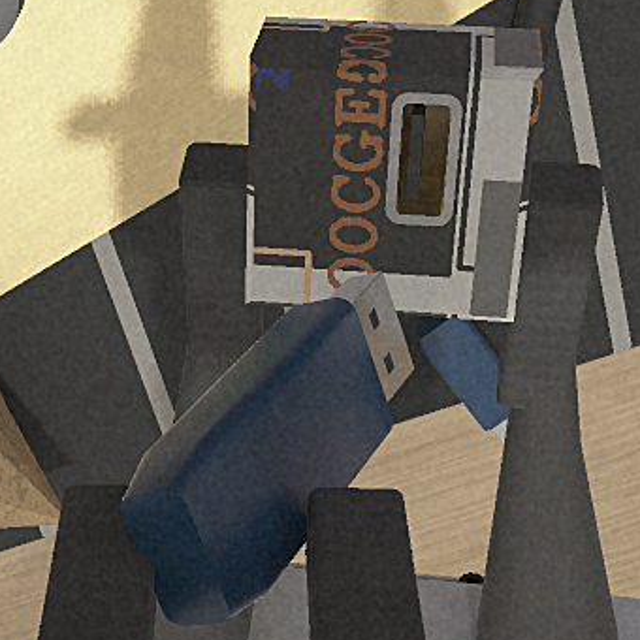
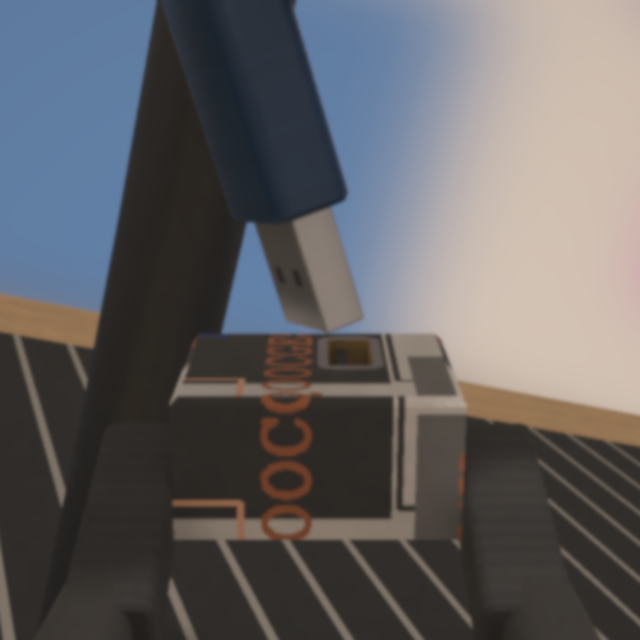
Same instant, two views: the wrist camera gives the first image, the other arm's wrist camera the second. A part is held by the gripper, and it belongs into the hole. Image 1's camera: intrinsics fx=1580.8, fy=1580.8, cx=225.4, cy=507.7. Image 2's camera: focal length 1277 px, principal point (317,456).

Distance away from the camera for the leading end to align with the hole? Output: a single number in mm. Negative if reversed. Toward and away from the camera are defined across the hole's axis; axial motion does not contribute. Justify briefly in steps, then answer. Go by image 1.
Image 1: leading end at (381,323), hole at (422,160)
Image 2: leading end at (324,320), hole at (349,352)
Let g be the gap along the axis, d the offset away from image 1's camera, and s the offset to the right in image 1
s ≈ -2.4 mm
In image 1 it looks 17.9 mm out along the axis: 0.35 g + 0.94 d + 0.02 s = 17.9
In image 2 it looks 3.3 mm out along the axis: 0.97 g - 0.25 d = 3.3
Solving: g = 7.6 mm, d = 16.3 mm
=> -16.3
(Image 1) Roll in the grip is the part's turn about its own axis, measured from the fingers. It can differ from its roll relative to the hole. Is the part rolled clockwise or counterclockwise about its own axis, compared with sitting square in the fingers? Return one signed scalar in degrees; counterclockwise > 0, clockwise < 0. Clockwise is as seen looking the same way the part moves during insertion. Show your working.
Across its leading end, its midline runs from (365,273) to (397,372)
Square in the fingers, that would run from (384,273) to (378,371)
So it's rolled about 22° counterclockwise
=> +22
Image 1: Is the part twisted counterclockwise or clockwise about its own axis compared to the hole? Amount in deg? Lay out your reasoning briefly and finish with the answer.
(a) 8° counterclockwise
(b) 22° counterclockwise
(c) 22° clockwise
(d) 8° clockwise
Across its leading end, its midline runs from (365,273) to (397,372)
Matched to the hole, that would run from (384,273) to (378,371)
So it's rolled about 22° counterclockwise
=> b
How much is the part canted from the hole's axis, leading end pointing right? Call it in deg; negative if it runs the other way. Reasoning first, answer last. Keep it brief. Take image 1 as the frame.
Leading end at (381,323)
50 mm back along its center line: (180,553)
If it were straight, that would be at (347,584)
The difference has a component of 171.5 px left
At about 11.62 px/mm, that's 171.5 / 11.62 = 14.8 mm
Its tail end leans asin(14.8 / 50) = 17° that way, so its leading end points right
=> +17
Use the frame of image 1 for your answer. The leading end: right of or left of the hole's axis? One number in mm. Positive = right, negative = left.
-2.4
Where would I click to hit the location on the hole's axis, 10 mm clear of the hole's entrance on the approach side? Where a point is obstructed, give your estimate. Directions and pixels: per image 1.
(419,195)
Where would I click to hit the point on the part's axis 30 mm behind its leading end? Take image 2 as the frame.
(233,32)
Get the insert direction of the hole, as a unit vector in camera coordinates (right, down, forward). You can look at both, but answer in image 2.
[0.00, 0.95, 0.33]
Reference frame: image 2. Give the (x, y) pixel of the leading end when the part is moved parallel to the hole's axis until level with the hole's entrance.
(324,390)
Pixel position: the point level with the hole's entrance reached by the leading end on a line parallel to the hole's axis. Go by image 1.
(385,294)
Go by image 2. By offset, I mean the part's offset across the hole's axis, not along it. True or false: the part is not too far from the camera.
True
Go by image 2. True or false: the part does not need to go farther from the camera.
False
